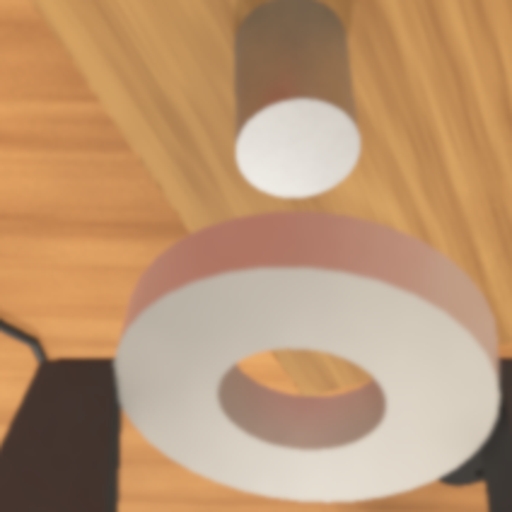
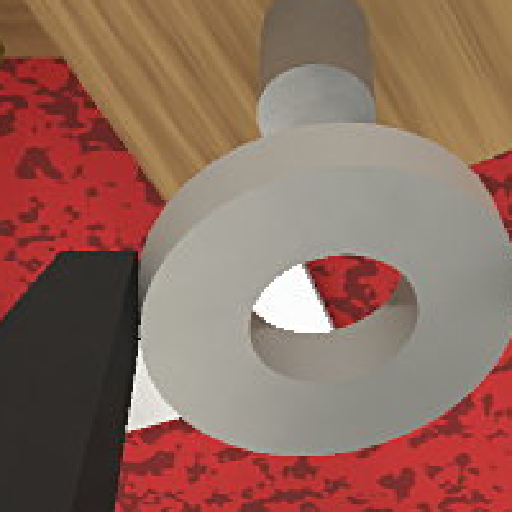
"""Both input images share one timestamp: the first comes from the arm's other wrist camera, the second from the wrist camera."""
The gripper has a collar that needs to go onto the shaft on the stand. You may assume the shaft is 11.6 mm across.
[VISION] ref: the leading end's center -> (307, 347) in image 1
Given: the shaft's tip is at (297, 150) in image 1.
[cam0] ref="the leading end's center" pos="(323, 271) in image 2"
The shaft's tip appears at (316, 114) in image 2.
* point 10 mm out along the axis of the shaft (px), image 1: (303, 227)
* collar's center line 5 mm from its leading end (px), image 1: (301, 396)
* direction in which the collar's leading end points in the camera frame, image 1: [0.14, -0.82, 0.55]
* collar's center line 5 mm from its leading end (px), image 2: (333, 315)
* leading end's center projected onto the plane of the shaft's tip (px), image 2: (320, 110)
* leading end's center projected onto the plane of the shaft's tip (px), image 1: (293, 154)
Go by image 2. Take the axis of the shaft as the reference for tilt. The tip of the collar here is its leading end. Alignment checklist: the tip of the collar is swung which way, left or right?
left
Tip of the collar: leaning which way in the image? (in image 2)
Left
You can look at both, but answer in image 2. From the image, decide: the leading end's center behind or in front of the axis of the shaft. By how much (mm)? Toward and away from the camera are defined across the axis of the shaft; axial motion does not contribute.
in front, 0.5 mm
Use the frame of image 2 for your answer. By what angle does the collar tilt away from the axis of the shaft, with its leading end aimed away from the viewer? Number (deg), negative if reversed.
-1
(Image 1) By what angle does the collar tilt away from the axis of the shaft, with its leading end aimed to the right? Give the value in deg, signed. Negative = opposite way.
+8
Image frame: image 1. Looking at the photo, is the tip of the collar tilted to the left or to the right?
To the right.
